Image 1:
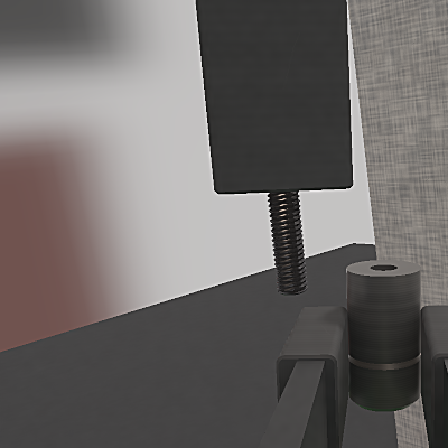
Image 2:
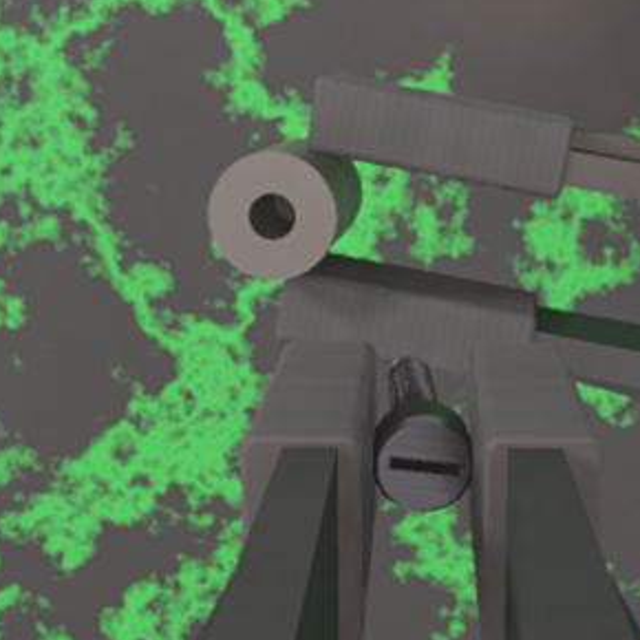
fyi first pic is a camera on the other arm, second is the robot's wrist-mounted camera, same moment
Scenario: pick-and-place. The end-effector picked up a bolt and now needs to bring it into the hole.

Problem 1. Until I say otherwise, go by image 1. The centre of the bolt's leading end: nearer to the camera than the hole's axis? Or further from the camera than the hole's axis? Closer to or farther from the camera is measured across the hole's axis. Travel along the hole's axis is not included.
Nearer
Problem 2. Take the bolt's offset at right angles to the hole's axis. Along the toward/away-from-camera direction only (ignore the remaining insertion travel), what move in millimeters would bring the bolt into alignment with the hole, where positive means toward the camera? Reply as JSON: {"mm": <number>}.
{"mm": -20.4}
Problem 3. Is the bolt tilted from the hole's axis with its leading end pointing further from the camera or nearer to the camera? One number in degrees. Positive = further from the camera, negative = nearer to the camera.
8
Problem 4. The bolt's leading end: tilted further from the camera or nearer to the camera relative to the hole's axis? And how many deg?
8° further
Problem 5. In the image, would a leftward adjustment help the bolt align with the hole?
No
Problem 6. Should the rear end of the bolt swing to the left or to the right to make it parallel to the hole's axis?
Right
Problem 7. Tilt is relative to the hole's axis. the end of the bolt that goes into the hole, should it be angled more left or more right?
left
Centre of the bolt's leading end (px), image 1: [292, 289]
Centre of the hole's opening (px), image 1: [383, 267]
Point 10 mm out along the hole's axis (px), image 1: [383, 224]
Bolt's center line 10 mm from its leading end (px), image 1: [287, 241]
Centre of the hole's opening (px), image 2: [272, 216]
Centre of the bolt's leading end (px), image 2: [409, 376]
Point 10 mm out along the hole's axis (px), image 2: [257, 226]
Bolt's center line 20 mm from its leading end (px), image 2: [417, 426]
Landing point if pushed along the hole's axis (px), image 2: [409, 375]
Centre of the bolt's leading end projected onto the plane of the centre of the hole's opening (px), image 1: [292, 292]
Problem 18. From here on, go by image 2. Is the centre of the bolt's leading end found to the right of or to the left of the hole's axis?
Right
